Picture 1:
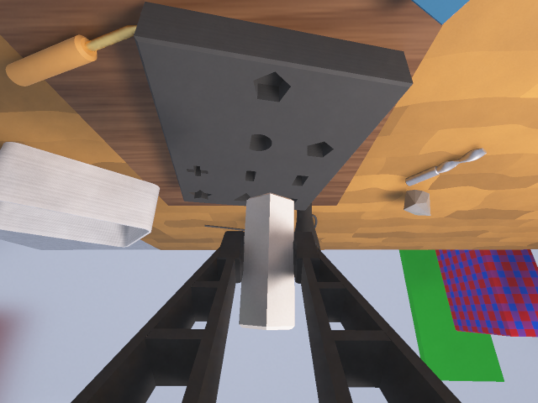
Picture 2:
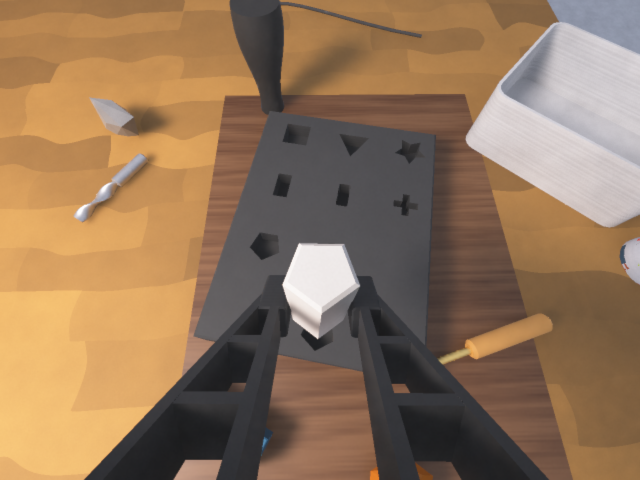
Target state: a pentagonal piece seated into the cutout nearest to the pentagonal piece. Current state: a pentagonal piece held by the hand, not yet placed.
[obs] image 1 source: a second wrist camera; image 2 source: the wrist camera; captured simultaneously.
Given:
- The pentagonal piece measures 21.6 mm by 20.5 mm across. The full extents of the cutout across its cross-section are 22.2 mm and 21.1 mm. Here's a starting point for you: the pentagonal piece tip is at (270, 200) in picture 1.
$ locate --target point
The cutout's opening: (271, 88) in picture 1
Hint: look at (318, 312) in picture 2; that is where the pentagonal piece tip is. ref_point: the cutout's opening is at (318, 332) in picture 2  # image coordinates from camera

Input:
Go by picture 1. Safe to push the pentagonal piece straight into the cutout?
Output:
Not yet. Twist the pentagonal piece 10 degrees clockwise, as seen from its tail end. Then slide it straight in.
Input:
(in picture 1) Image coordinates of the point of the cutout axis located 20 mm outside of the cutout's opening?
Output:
(271, 115)
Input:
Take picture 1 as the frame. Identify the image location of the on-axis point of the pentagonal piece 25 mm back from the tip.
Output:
(268, 253)
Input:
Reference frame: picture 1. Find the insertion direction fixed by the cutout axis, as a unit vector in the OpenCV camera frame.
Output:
[0.01, -0.92, 0.40]
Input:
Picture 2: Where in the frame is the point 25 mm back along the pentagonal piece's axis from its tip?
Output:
(319, 298)
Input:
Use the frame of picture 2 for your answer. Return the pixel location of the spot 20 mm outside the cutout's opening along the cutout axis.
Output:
(318, 328)
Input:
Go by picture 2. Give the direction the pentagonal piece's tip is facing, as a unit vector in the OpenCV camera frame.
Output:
[-0.02, 0.42, 0.91]
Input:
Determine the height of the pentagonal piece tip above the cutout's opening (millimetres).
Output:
72
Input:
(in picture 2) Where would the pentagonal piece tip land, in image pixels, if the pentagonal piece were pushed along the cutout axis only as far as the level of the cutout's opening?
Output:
(318, 332)
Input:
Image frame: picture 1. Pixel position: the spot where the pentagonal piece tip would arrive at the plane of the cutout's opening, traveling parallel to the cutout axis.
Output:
(270, 88)
